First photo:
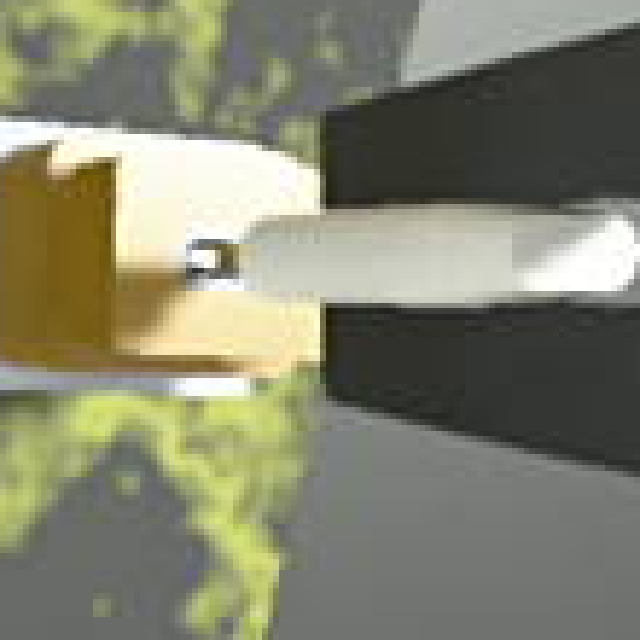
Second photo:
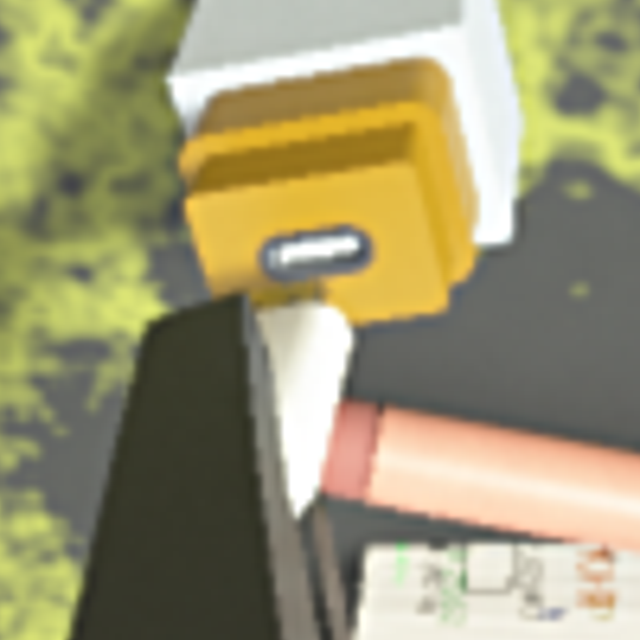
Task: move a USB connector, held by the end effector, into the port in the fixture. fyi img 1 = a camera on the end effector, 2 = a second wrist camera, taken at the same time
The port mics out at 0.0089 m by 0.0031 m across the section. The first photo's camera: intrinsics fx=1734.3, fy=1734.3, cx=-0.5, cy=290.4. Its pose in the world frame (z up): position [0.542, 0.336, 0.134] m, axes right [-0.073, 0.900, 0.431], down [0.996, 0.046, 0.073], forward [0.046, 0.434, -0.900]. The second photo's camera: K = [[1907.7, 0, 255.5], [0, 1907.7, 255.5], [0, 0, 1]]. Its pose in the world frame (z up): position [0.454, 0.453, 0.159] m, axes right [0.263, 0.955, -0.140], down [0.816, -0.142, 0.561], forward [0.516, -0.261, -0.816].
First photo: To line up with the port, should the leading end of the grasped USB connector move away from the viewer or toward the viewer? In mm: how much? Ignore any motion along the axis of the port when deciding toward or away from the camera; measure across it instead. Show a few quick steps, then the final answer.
The first photo: tip at (258, 258), port at (232, 259)
The second photo: tip at (284, 296), port at (316, 254)
Let g be the gap along the axis, d the offset away from the first photo's camera, and s the offset downward in the first photo
s ≈ -0.1 mm
In the first photo it looks 2.0 mm out along the axis: 0.55 g + 0.83 d = 2.0
In the second photo it looks 4.3 mm out along the axis: 0.52 g - 0.44 d + 0.74 s = 4.3
Solving: g = 6.7 mm, d = -2.0 mm
=> away, 2.0 mm
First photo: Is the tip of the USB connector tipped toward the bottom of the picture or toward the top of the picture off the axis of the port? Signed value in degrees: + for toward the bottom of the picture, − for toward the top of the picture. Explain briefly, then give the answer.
Tip at (258, 258)
30 mm back along its center line: (536, 252)
If it were straight, that would be at (541, 251)
The difference has a component of 1.2 px toward the bottom of the picture
At about 16.57 px/mm, that's 1.2 / 16.57 = 0.1 mm
Its back end leans asin(0.1 / 30) = 0° that way
=> 0
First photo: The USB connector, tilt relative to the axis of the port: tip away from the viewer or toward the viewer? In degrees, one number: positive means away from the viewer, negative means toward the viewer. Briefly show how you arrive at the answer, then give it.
If it were straight, the USB connector would be seen about 34° from end-on
It's seen about 34° from end-on
Its back end leans 34 - 34 = 0°
=> 0
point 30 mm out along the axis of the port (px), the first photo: (491, 253)
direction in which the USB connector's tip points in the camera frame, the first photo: [-0.42, -0.01, 0.91]
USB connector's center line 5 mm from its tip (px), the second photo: (275, 326)
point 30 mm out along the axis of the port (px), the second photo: (265, 449)
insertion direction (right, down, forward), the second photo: [0.16, -0.50, 0.85]
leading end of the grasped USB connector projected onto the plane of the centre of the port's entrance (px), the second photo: (295, 258)
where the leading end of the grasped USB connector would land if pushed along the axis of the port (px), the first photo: (210, 259)
